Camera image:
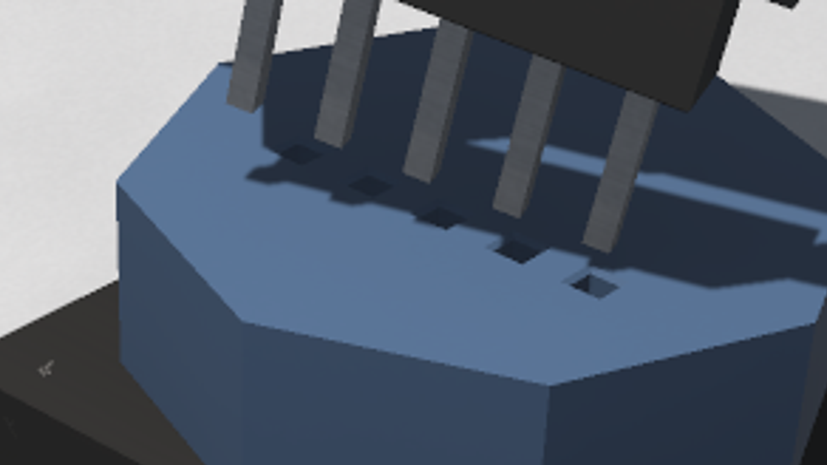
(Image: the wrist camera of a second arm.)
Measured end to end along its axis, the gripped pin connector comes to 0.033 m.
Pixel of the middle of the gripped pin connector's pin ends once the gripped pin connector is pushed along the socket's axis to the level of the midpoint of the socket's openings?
(418, 222)

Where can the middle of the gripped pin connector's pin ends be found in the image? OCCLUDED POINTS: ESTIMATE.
(421, 172)

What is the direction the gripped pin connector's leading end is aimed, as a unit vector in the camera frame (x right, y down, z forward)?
[-0.25, 0.74, 0.63]

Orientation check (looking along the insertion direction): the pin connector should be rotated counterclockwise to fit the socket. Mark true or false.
False

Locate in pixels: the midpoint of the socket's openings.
(442, 214)

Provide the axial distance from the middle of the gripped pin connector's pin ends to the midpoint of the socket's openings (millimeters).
4.5 mm

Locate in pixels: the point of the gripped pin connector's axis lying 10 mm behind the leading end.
(448, 61)

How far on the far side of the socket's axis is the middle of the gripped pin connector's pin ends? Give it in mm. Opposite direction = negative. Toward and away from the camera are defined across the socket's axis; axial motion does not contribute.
-1.7

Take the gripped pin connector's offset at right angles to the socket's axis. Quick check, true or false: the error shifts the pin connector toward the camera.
True
